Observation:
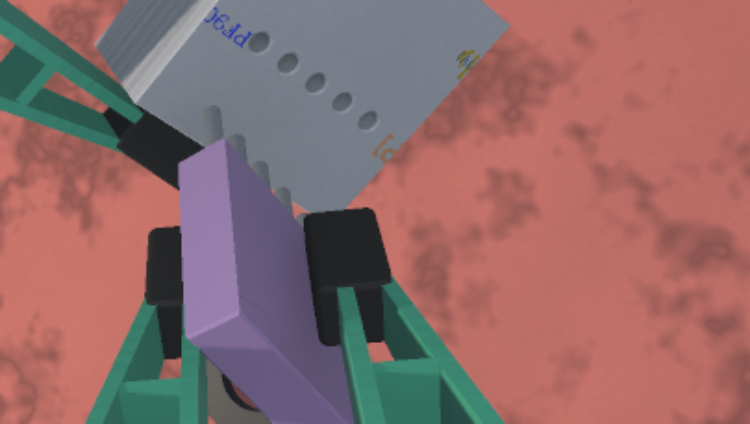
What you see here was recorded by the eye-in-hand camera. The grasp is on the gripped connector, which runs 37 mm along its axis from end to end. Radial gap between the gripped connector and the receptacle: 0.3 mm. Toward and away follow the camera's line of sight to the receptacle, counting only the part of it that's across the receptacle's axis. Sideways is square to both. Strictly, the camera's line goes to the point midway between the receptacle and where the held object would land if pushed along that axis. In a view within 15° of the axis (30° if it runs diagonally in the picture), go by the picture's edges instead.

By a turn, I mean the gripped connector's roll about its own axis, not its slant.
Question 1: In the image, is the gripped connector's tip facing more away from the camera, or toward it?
away
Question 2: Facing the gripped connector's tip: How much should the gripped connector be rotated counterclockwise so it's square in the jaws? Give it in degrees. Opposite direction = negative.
+28
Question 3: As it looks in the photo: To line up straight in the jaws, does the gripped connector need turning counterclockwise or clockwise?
clockwise
